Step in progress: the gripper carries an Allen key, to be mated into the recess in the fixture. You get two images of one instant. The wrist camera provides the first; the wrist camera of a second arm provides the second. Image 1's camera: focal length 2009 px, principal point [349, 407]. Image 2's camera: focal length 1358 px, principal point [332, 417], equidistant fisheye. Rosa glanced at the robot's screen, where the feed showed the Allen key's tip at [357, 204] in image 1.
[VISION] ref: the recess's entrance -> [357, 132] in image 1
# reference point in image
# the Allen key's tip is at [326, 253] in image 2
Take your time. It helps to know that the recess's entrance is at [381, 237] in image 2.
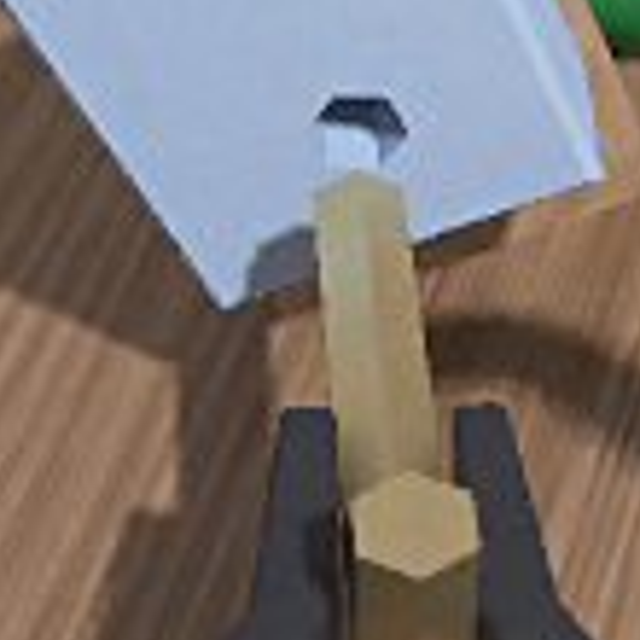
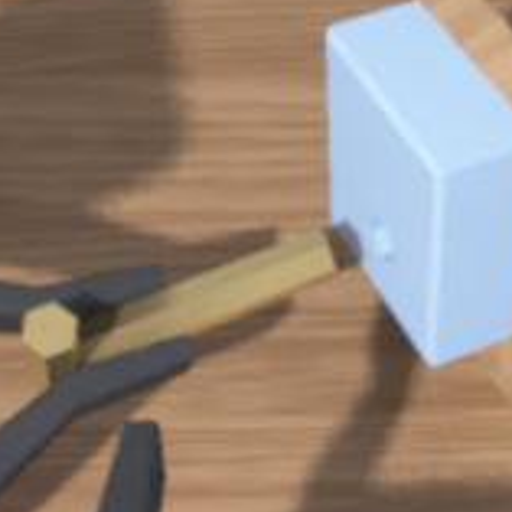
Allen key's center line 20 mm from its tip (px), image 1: [376, 376]
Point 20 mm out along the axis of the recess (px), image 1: [367, 293]
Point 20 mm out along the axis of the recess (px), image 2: [272, 276]
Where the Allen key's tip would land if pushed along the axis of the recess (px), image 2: [381, 233]
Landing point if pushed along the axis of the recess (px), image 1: [352, 124]

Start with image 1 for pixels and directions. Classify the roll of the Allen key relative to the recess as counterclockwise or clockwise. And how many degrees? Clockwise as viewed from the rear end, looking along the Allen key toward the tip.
24° clockwise

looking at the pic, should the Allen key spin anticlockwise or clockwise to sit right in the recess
anticlockwise
